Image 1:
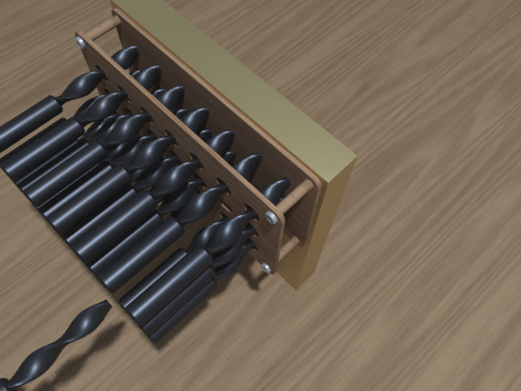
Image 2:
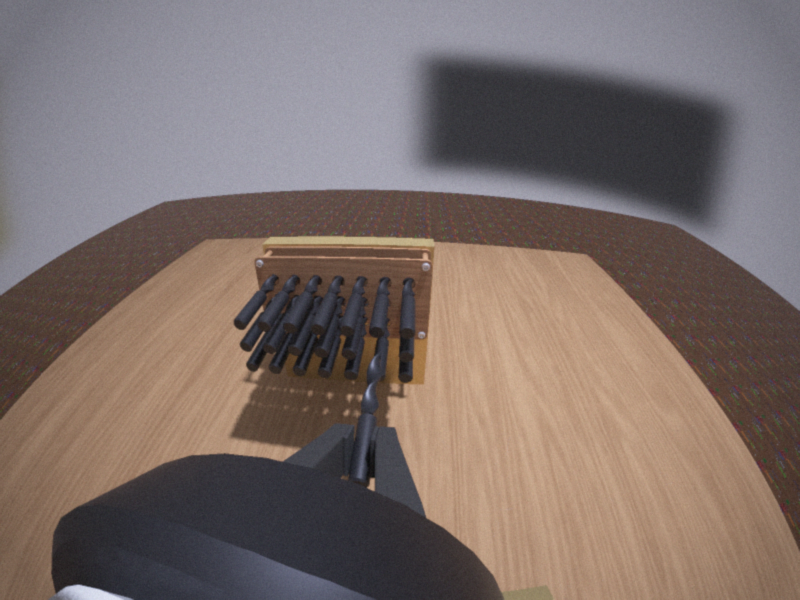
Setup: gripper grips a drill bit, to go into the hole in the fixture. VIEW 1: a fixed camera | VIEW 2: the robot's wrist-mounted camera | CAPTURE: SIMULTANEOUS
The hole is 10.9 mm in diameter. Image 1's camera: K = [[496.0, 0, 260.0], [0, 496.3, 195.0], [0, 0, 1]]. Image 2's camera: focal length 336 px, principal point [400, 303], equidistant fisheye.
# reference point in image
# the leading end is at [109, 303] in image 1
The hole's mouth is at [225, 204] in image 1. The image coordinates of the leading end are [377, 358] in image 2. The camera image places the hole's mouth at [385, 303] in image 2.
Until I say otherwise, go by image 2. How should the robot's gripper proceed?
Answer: It's lined up and straight, so push it straight in.
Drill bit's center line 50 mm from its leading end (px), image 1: [15, 381]
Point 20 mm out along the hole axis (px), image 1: [196, 228]
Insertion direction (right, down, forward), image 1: [0.71, -0.62, 0.34]
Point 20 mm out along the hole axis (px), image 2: [383, 315]
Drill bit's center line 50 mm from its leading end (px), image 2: [368, 415]
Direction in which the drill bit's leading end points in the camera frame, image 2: [0.04, -0.50, 0.87]
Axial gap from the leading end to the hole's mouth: 74.5 mm
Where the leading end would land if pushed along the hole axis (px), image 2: [385, 303]
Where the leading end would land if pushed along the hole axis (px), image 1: [225, 204]
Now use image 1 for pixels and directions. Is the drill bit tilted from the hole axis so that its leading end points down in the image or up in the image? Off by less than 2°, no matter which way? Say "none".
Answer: none
